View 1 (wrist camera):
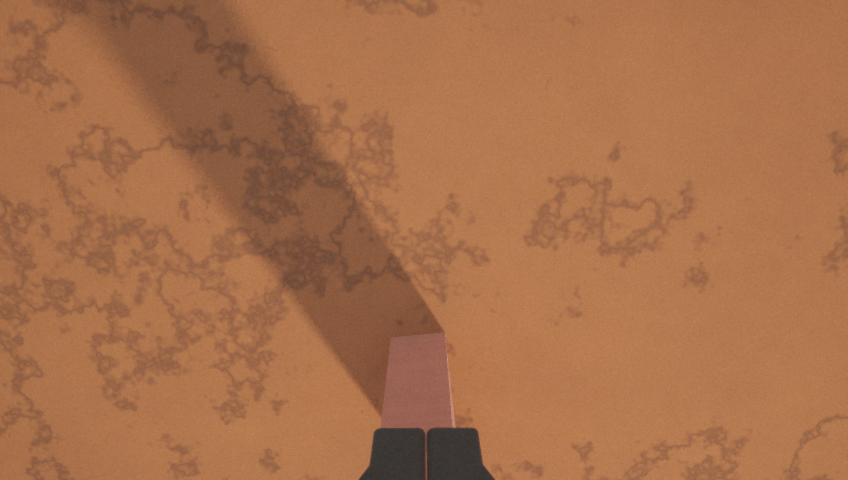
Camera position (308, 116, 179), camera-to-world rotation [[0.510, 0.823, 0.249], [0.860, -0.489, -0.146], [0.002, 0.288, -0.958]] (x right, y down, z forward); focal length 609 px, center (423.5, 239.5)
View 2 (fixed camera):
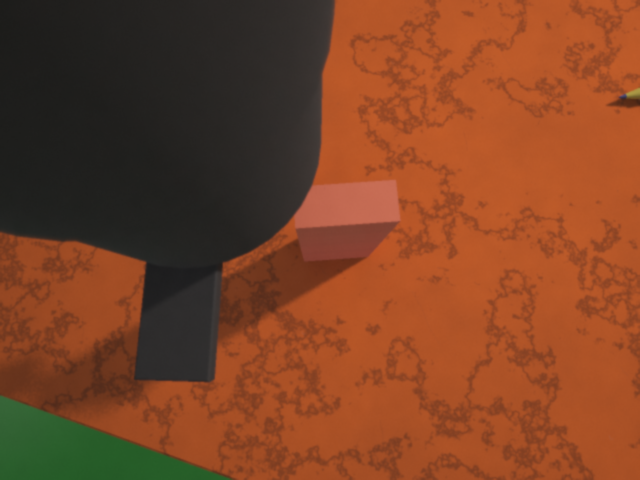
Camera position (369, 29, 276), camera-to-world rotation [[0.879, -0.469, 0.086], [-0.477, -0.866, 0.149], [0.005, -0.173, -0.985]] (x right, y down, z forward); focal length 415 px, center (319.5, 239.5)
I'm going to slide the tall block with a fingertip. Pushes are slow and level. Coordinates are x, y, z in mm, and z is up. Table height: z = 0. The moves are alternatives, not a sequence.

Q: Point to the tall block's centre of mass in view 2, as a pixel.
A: (339, 230)

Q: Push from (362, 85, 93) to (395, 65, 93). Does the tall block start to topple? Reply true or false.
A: true

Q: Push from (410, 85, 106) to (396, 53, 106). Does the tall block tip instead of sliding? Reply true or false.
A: true
